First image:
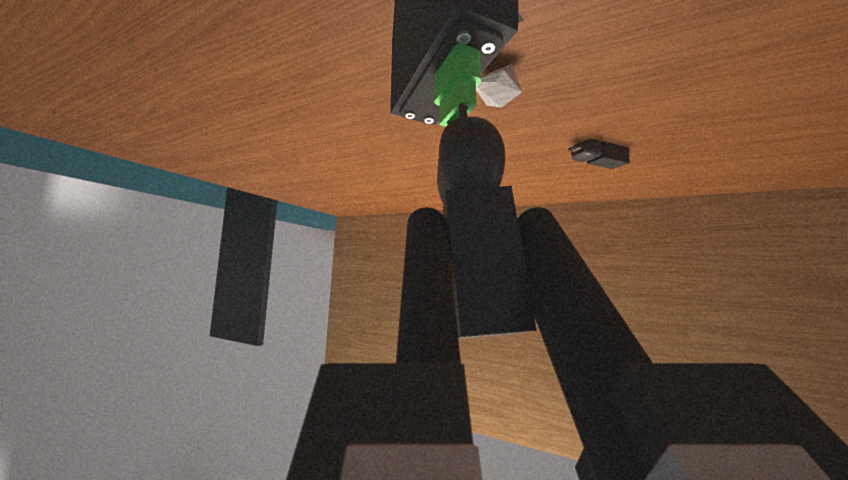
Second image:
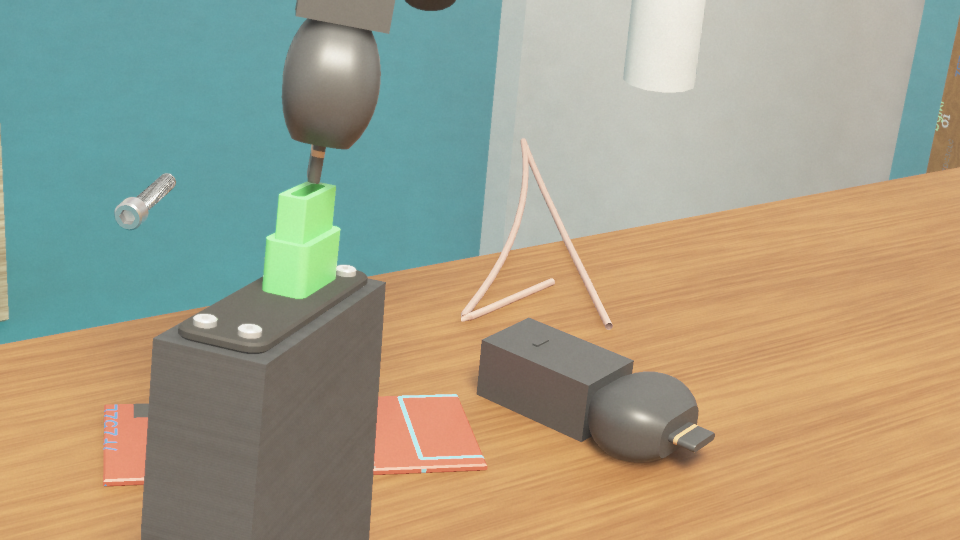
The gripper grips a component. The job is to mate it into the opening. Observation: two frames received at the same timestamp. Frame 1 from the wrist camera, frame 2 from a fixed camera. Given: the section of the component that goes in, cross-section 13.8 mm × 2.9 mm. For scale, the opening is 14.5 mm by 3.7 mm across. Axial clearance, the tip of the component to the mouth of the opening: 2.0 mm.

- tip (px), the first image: (460, 114)
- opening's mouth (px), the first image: (457, 115)
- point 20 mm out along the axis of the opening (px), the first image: (458, 161)
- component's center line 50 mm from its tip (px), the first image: (477, 236)
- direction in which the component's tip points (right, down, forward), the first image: [-0.08, -0.95, 0.30]
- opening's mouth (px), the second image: (308, 190)
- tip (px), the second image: (313, 178)
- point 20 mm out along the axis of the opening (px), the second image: (315, 107)
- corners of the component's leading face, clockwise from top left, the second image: (306, 173), (318, 175), (319, 184), (307, 182)
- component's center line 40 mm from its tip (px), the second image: (342, 12)
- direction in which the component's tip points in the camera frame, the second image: [-0.19, 0.96, 0.20]
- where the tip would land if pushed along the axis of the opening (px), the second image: (312, 186)
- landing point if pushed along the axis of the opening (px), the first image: (460, 110)
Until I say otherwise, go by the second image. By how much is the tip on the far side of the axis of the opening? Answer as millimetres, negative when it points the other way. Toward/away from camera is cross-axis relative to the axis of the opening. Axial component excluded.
+3.6
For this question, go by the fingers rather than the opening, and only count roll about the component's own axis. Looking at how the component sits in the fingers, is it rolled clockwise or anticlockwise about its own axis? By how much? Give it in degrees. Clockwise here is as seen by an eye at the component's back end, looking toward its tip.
anticlockwise, 0.2 deg
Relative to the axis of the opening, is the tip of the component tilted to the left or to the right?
left
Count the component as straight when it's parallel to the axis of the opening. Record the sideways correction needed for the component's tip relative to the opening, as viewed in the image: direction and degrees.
Right, 4.6°
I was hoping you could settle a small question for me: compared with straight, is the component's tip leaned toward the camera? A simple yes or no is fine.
Yes
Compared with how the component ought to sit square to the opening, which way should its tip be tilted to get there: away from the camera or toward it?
Away from the camera
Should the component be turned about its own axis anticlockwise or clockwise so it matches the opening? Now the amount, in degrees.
clockwise, 24.0 deg
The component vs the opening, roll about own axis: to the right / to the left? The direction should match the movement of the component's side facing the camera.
right
